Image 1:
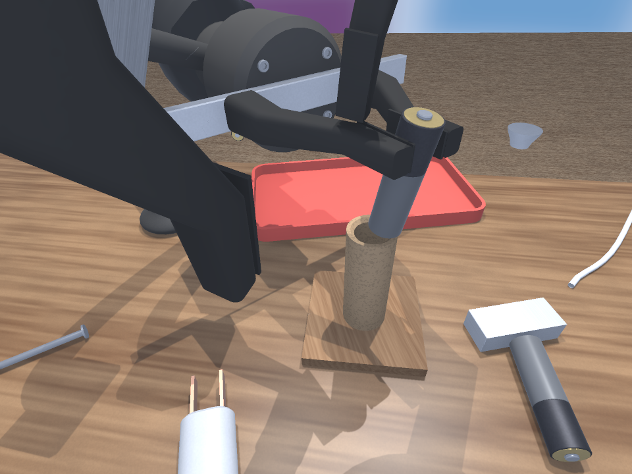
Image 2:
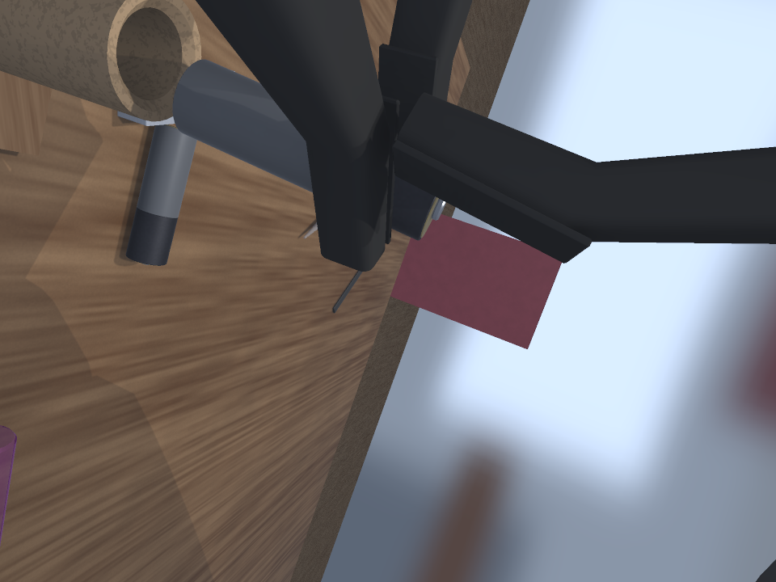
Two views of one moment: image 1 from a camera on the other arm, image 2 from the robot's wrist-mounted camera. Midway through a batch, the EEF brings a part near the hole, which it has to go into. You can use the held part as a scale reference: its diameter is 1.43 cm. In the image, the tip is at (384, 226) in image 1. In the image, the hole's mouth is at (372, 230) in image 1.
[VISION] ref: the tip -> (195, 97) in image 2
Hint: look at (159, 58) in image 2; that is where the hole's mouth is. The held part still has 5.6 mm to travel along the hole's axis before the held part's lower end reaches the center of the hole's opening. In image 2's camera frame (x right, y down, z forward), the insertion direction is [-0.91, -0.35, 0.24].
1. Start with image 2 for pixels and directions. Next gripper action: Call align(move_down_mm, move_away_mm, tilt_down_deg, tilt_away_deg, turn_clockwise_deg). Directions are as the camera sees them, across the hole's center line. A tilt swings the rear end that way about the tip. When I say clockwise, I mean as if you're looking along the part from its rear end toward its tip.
align(-4.8, -4.4, -6, -8, 0)
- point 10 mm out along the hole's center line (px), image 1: (373, 211)
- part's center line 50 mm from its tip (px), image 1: (423, 116)
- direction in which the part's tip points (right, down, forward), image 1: [-0.10, 0.69, 0.71]
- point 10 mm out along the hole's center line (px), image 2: (204, 71)
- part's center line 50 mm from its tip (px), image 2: (436, 205)
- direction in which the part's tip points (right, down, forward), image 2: [-0.90, -0.42, 0.08]
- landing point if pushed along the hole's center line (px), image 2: (171, 89)
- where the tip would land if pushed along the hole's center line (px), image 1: (383, 236)
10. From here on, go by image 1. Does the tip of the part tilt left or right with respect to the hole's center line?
left
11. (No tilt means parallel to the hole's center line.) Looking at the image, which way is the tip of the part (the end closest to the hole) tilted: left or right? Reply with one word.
left
